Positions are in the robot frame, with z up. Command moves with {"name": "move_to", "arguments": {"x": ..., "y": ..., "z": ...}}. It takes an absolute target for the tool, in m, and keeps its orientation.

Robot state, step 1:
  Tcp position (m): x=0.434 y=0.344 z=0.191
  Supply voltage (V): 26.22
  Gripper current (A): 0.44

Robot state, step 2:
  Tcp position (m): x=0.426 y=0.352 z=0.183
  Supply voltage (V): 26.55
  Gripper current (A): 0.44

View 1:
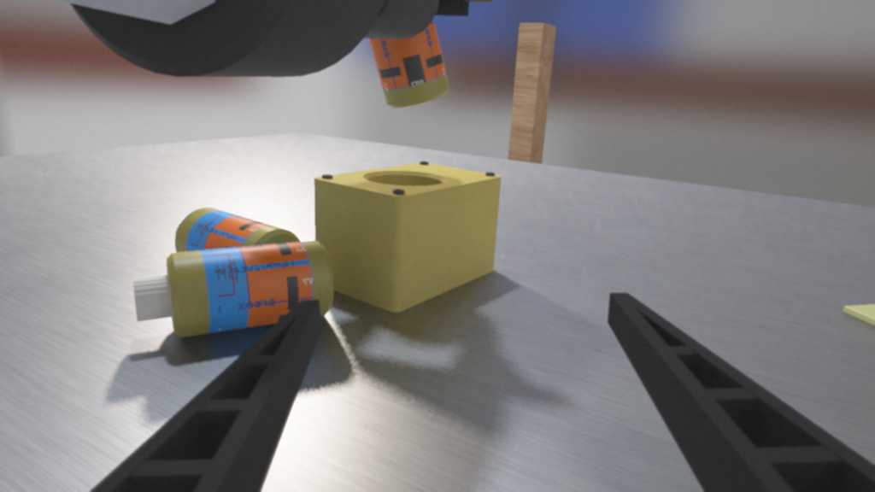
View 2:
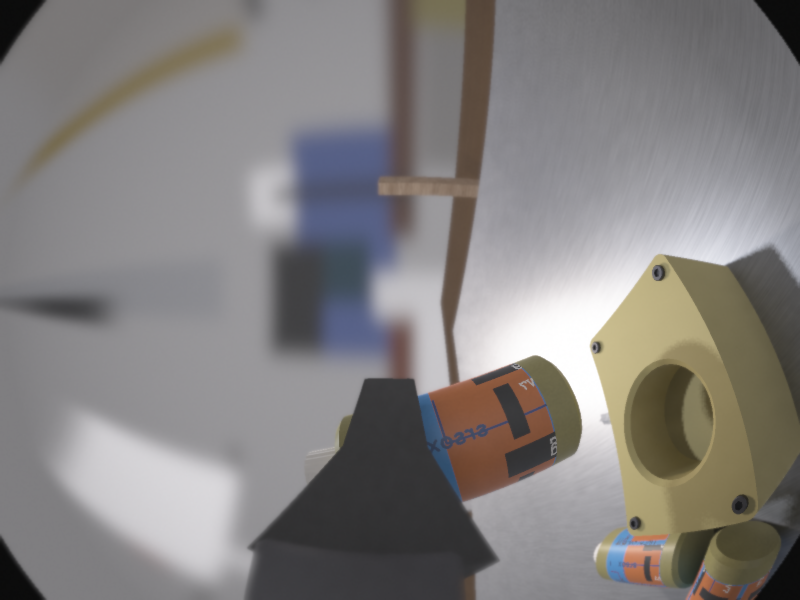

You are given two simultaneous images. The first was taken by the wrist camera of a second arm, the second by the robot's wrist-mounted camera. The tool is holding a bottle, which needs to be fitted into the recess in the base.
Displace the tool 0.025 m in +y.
{"name": "move_to", "arguments": {"x": 0.426, "y": 0.377, "z": 0.183}}
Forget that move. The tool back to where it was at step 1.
{"name": "move_to", "arguments": {"x": 0.434, "y": 0.344, "z": 0.191}}
